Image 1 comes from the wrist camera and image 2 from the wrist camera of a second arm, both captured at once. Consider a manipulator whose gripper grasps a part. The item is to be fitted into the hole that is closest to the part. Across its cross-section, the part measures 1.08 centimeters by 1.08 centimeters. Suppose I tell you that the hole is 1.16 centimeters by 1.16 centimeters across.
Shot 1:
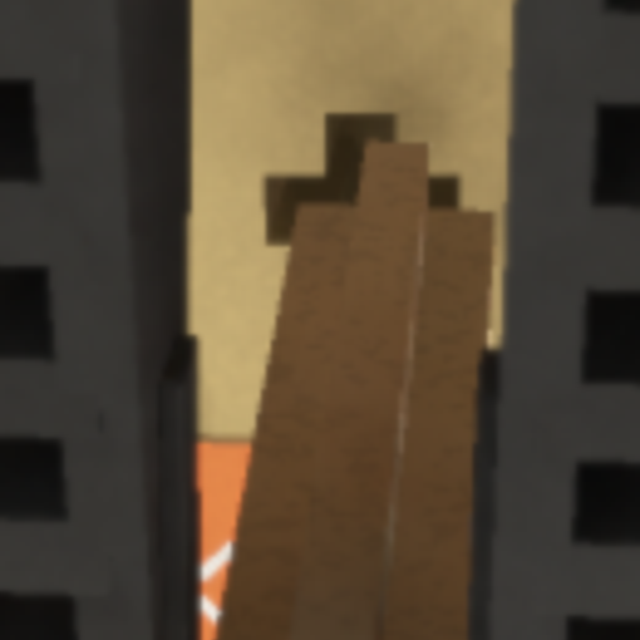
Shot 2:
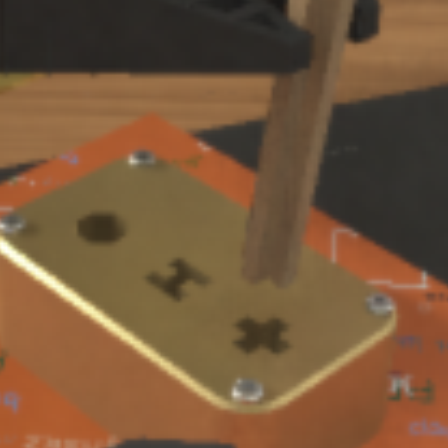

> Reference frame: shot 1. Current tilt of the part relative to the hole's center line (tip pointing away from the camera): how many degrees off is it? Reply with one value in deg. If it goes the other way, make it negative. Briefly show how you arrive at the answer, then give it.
If it were straight, the part would be seen about 16° from end-on
It's seen about 23° from end-on
Its rear end leans 23 - 16 = 7° farther from the camera, so its tip points closer to the camera
Answer: -7
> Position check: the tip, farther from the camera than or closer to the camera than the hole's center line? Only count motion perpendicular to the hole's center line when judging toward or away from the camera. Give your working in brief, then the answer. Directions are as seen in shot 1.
Shot 1: tip at (397, 231), hole at (362, 210)
Shot 2: tip at (267, 272), hole at (262, 335)
Let g be the gap along the axis, d the offset away from shot 1's camera, and s the offset to the right in shot 1
s ≈ 2.2 mm
In shot 1 it looks 0.6 mm out along the axis: 0.28 g + 0.96 d - 0.02 s = 0.6
In shot 2 it looks 11.6 mm out along the axis: 0.77 g - 0.52 d + 0.38 s = 11.6
Solving: g = 12.1 mm, d = -2.8 mm
Answer: closer
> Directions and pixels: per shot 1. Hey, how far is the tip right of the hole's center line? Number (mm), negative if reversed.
2.2
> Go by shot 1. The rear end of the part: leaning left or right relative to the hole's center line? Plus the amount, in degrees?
right, 1°
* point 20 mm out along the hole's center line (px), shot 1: (338, 315)
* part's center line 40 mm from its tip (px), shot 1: (352, 592)
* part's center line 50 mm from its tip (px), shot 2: (310, 51)
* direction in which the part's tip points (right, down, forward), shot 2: [-0.13, 0.80, 0.58]
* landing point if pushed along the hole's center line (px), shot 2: (263, 323)
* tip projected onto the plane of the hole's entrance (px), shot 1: (408, 172)
